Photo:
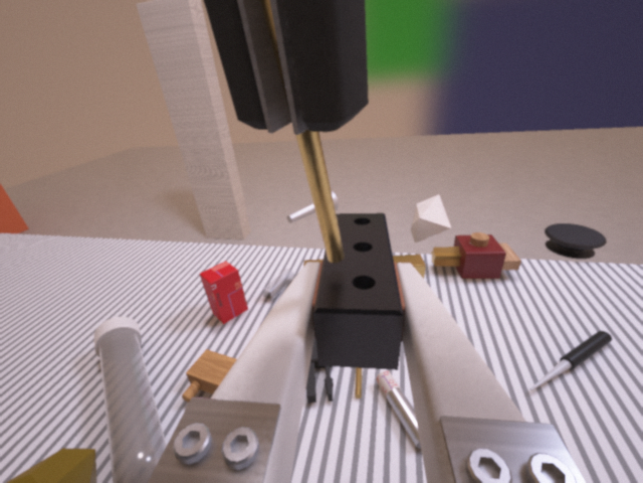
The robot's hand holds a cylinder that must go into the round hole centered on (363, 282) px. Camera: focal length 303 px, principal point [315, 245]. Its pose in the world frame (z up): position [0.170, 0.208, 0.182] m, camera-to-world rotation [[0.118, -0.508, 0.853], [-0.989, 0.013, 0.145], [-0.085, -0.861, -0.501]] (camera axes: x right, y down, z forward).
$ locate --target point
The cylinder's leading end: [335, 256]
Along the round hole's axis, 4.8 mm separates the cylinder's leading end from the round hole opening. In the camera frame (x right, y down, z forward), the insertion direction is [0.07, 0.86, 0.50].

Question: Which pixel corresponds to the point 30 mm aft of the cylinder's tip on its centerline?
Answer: [311, 150]
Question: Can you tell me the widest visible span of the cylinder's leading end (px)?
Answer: 17 px
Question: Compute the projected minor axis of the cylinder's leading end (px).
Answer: 12 px
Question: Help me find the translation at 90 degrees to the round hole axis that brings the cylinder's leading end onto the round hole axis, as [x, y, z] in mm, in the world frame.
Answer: [-4.4, -7.1, -0.1]
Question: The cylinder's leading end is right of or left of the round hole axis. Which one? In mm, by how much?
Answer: Left, 6.9 mm
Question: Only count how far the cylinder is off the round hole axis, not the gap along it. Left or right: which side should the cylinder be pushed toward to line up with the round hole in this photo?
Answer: right
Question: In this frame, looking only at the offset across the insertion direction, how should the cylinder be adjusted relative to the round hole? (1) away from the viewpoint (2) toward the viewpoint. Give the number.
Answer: 2
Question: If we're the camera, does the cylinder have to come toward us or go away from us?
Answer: toward us
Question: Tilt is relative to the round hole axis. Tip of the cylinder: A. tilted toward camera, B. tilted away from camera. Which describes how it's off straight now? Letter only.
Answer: B
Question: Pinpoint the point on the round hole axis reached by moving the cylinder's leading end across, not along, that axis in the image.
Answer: [363, 266]
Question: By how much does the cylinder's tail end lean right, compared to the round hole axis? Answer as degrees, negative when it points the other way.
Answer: -7
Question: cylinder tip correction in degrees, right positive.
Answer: -7
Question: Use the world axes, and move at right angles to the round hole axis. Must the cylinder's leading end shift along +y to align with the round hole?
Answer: No
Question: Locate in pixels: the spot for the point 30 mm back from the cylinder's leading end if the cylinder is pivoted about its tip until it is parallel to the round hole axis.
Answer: [330, 136]
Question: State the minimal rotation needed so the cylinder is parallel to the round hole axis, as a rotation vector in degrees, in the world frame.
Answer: [6, 14, 0]
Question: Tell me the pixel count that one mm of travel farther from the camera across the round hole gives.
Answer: 2.4
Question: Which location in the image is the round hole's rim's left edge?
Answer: [351, 282]
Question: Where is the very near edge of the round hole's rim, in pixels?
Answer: [364, 289]
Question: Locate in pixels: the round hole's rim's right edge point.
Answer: [375, 282]
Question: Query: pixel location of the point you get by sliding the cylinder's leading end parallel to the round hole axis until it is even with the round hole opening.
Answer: [336, 271]
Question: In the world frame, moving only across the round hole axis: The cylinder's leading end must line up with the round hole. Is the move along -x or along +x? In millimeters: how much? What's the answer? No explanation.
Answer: -x, 4.4 mm
